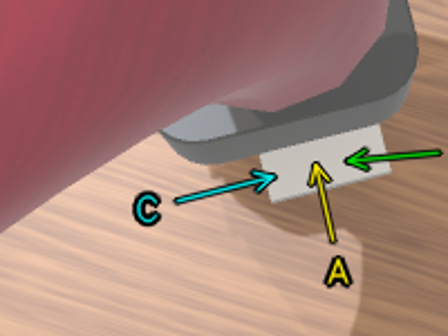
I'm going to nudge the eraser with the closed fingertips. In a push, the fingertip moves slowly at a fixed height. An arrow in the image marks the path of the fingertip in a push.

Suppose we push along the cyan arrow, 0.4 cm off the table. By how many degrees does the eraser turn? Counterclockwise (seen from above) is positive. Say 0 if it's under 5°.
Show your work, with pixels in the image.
The push goes from [176, 201] to [272, 177].
In the image, it goes mostly right.
The center of mass is at [325, 163].
The push's line passes through the center of mass.
Pushing right, through the center of mass, slides it with almost no turn.
Answer: 0
